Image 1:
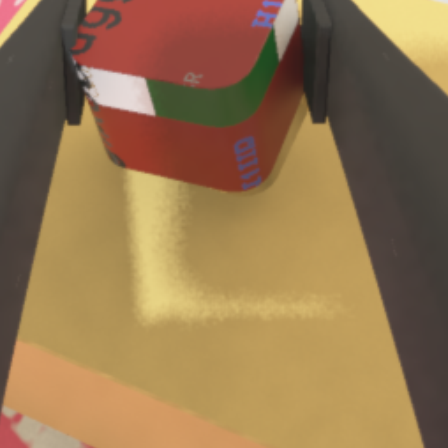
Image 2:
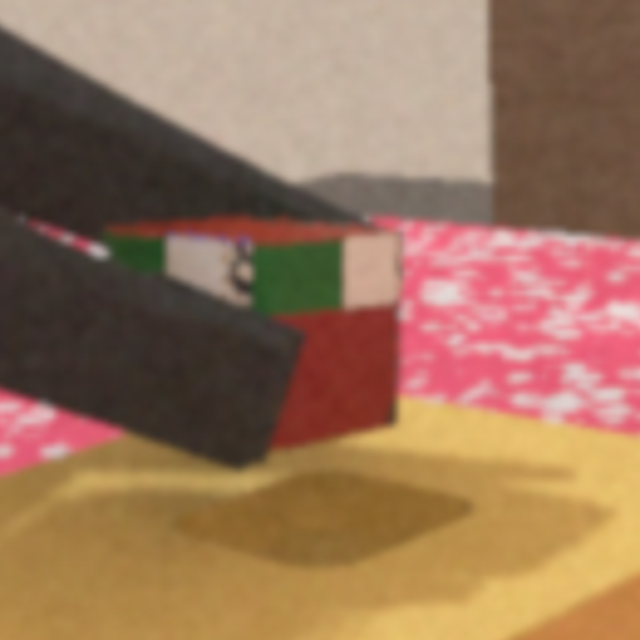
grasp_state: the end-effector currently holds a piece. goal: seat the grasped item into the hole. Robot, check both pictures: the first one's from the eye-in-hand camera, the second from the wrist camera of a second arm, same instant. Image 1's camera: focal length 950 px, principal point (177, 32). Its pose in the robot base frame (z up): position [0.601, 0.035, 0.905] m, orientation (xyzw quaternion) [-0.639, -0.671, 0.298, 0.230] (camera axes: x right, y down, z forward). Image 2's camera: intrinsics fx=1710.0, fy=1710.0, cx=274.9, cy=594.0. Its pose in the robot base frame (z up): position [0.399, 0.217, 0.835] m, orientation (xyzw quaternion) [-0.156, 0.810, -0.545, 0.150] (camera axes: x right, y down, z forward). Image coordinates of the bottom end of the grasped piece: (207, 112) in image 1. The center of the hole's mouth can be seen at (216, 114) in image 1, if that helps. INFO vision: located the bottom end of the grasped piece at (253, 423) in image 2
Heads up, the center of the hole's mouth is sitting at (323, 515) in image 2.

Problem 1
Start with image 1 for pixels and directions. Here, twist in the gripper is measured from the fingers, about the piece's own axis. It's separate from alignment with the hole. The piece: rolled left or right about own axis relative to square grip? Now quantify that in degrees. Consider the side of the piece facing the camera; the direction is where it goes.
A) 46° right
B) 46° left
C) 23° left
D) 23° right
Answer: C
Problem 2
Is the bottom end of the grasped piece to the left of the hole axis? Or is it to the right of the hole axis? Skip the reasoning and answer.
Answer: Left
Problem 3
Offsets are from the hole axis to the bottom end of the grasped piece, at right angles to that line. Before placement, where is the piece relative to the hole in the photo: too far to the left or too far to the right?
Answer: It's too far to the left.
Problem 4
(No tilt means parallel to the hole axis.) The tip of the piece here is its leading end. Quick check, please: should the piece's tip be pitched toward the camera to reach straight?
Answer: No
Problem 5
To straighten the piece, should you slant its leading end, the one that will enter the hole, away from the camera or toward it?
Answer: away
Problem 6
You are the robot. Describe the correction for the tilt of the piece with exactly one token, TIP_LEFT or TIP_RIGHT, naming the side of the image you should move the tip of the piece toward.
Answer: TIP_LEFT
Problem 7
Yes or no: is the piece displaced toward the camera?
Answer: Yes
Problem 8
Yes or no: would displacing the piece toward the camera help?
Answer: No
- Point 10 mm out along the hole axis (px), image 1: (213, 79)
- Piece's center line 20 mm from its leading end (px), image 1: (187, 30)
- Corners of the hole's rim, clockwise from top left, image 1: (175, 35), (323, 77), (264, 206), (103, 151)
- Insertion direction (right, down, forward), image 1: [0.07, 0.69, 0.72]
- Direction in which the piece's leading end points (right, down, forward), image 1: [0.18, 0.72, 0.68]
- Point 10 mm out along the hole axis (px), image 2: (318, 442)
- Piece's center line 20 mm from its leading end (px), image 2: (254, 268)
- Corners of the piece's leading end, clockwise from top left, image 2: (88, 423), (249, 394), (417, 422), (258, 456)
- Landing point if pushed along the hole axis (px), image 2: (260, 509)
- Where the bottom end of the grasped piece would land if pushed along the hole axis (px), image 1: (210, 153)
